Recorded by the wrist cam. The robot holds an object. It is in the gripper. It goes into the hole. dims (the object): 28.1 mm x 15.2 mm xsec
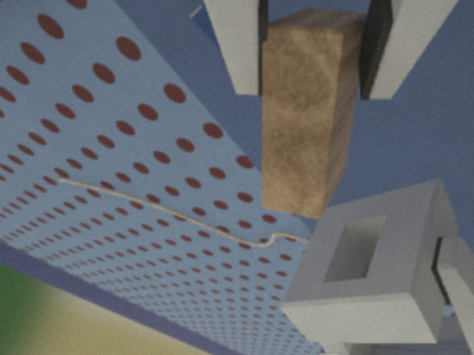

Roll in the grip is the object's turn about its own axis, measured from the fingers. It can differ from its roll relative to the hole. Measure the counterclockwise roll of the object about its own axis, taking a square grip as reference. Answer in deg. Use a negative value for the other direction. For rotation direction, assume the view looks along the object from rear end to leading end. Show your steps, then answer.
Across its leading end, its midline runs from [281, 185] to [331, 194]
Square in the fingers, that would run from [280, 189] to [331, 190]
So it's rolled about 20° clockwise
Answer: -20

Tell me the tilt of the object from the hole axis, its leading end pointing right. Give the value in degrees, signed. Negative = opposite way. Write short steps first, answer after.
Leading end at [306, 190]
30 mm back along its center line: [317, 61]
If it were straight, that would be at [241, 86]
The difference has a component of 79.2 px right
At about 4.74 px/mm, that's 79.2 / 4.74 = 16.7 mm
Its rear end leans asin(16.7 / 30) = 34° that way, so its leading end points left
Answer: -34

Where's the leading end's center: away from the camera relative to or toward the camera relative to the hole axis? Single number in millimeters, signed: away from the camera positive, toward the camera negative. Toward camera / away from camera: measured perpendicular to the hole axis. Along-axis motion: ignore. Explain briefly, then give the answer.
Leading end at [306, 190], hole at [354, 248]
Gap along the axis ≈ 32.5 mm
Pushed straight in, it lands at [355, 269]
Its miss has a component of 18.1 px toward the camera
Scale that way ≈ 1.81 px/mm
Offset = 18.1 / 1.81 = 10.0 mm
Answer: -10.0

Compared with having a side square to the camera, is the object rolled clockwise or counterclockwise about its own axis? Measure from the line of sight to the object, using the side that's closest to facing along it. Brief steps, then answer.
Across its leading end, its midline runs from [281, 185] to [331, 194]
Square to the camera, that would run from [280, 188] to [332, 192]
So it's rolled about 14° clockwise
Answer: clockwise

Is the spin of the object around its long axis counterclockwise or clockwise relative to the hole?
counterclockwise

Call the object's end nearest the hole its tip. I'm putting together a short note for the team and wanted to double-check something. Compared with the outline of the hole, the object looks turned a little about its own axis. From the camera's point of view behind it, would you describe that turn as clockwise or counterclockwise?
Counterclockwise
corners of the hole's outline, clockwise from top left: [345, 223], [386, 214], [366, 278], [322, 283]
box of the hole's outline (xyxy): [322, 214, 386, 283]
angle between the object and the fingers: 30 deg
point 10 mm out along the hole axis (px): [342, 226]
